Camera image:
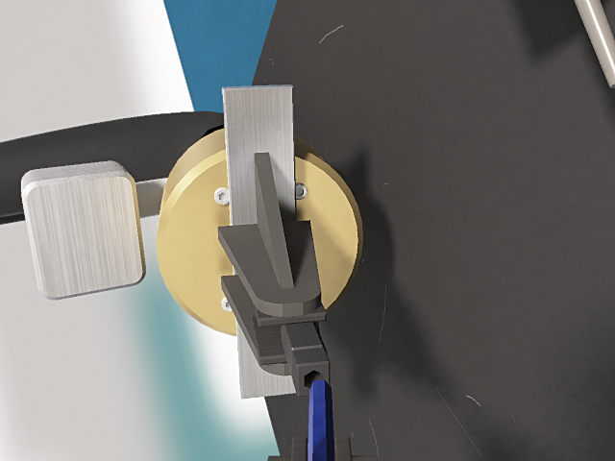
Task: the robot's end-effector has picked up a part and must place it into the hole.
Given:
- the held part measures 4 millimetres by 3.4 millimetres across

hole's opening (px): (313,380)
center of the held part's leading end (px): (320,388)
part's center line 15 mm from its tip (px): (321,432)
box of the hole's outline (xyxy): [303, 370, 323, 389]
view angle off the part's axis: 26 degrees
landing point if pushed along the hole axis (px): (312,366)
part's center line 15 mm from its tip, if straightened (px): (338,440)
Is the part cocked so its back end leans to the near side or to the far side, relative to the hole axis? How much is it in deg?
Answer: 9 degrees to the near side
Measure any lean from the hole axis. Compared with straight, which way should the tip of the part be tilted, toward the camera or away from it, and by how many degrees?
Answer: Toward the camera, 9°
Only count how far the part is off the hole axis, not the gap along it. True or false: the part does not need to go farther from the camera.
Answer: False
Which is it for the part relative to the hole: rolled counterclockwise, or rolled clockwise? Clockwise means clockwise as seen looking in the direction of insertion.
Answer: clockwise
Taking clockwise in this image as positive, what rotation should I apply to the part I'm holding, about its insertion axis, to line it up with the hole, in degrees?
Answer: -22°
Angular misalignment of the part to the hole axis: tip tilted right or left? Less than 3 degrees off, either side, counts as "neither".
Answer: right
